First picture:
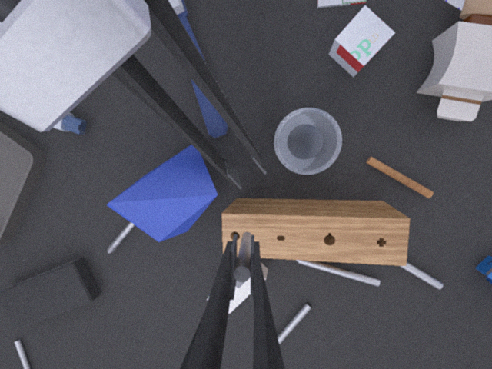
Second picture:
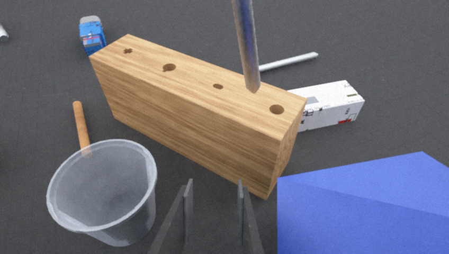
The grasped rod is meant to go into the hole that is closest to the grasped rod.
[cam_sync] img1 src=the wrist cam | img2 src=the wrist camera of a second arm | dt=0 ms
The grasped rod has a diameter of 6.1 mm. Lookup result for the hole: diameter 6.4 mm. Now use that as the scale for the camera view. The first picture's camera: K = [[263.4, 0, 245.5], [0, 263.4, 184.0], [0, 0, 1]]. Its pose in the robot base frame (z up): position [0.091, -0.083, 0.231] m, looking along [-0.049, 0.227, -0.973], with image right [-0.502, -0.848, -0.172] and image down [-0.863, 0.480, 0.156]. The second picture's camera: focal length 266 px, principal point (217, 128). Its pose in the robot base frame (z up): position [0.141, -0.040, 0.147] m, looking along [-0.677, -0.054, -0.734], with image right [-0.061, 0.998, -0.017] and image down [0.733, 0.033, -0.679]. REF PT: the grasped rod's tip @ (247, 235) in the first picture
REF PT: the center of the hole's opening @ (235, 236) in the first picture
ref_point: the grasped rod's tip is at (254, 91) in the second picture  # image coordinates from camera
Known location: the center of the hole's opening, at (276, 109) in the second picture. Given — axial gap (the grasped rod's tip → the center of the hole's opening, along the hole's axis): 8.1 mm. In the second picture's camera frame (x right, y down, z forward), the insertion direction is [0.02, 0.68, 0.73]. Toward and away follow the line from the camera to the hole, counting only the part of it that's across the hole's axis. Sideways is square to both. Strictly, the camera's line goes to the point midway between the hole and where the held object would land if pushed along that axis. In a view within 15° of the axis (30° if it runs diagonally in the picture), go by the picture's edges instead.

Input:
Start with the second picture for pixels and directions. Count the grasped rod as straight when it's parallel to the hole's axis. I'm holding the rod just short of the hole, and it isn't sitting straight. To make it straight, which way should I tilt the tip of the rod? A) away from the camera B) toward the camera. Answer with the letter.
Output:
B
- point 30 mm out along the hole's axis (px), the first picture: (223, 255)
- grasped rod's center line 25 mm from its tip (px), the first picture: (245, 245)
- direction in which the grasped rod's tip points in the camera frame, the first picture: [0.03, -0.03, 1.00]
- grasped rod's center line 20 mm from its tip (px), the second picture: (248, 50)
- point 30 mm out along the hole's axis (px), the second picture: (289, 46)
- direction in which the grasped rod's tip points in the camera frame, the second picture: [0.20, 0.64, 0.74]
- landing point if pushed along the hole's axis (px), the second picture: (252, 106)
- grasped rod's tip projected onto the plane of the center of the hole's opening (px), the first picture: (249, 231)

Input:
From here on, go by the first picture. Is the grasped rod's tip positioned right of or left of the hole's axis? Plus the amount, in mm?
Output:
right, 7 mm

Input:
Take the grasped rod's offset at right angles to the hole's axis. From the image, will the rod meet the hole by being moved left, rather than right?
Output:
Yes
